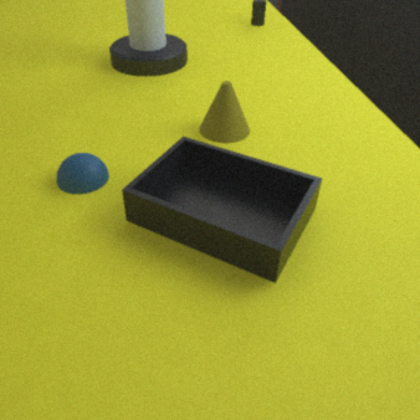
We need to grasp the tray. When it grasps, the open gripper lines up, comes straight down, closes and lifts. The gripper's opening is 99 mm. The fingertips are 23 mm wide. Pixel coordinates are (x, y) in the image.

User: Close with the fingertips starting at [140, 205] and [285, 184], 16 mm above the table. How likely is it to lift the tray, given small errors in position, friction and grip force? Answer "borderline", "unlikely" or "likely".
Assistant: unlikely
